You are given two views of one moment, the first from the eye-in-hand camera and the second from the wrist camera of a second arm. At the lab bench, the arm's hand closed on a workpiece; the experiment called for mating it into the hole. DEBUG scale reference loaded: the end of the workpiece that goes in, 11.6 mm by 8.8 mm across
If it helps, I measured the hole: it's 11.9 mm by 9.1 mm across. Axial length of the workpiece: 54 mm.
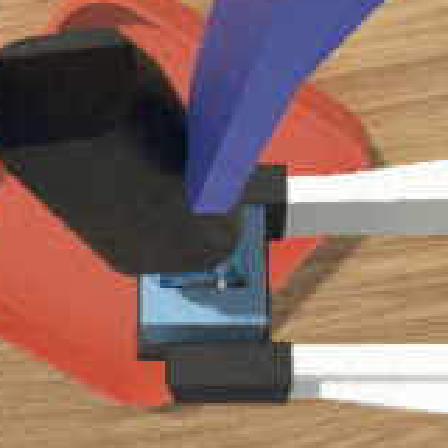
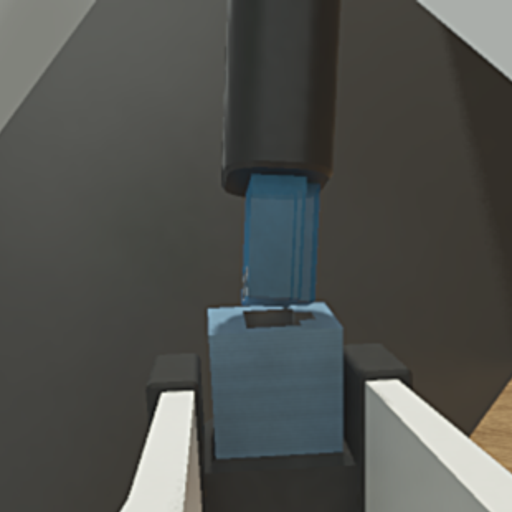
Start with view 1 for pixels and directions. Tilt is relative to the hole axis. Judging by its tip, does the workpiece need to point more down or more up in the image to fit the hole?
up

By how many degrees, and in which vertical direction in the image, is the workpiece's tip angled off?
5° down

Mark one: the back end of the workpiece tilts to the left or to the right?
left

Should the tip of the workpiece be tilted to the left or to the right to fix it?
The tip should be tilted to the left.

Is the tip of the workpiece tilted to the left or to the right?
The tip is tilted to the right.
